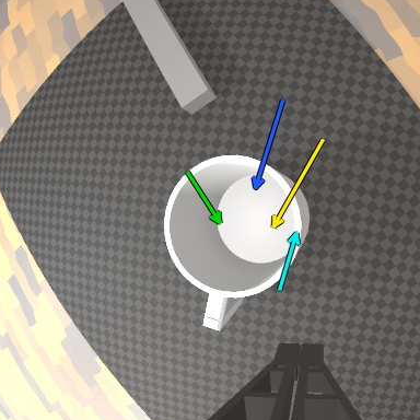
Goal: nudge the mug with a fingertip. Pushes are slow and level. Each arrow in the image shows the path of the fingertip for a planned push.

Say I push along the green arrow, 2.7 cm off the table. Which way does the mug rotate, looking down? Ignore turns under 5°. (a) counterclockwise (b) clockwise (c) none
a
